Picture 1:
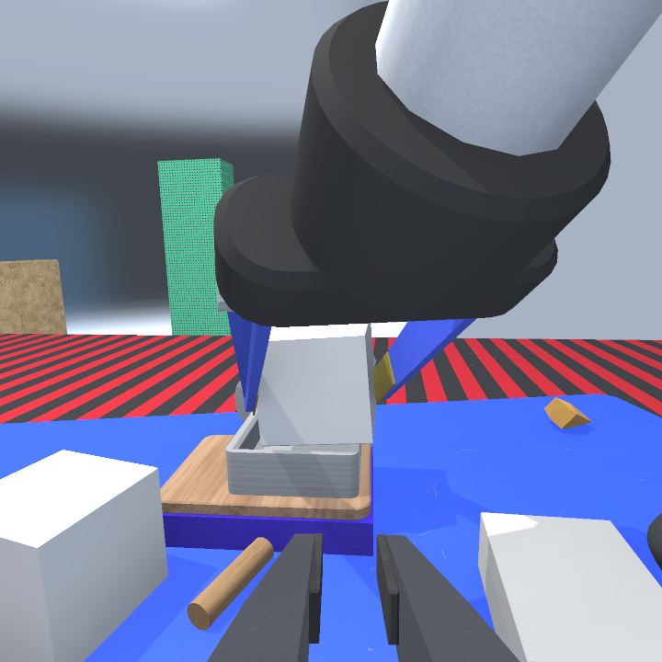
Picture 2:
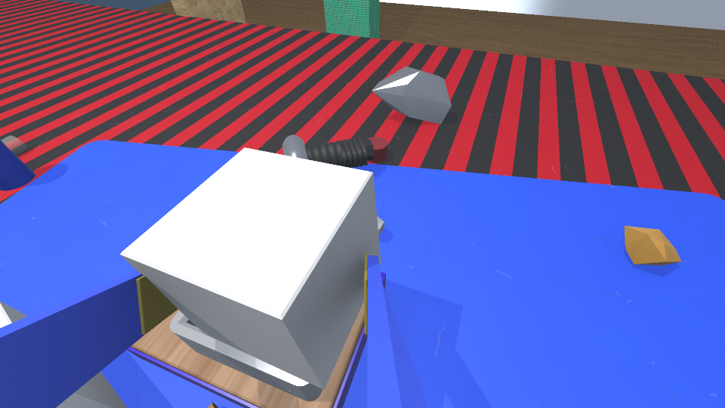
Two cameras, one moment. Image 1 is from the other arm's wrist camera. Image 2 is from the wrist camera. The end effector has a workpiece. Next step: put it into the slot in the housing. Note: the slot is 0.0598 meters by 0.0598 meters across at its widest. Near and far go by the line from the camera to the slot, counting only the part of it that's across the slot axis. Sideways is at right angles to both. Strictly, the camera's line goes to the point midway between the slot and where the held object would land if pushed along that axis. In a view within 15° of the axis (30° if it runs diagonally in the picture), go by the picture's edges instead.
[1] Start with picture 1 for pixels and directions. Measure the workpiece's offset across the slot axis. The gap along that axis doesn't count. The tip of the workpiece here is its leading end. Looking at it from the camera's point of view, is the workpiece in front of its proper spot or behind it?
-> front
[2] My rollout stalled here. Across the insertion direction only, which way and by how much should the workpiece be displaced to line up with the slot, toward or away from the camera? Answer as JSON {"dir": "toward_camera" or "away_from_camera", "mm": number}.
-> {"dir": "away_from_camera", "mm": 5.7}
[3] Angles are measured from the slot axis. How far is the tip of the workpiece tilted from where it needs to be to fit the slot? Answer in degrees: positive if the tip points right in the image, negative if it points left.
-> +3.9°
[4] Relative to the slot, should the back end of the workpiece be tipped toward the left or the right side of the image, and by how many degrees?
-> Toward the right side, 3.9 degrees
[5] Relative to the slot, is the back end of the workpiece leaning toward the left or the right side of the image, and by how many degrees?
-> Toward the left side, 3.9 degrees
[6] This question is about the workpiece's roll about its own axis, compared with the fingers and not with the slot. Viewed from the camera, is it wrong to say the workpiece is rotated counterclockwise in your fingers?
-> Yes
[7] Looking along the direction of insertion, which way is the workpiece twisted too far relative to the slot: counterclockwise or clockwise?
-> clockwise
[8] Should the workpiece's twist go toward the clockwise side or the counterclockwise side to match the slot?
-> counterclockwise
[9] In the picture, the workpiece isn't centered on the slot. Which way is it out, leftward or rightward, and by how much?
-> Rightward, 14.1 mm
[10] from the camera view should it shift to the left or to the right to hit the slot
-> to the left
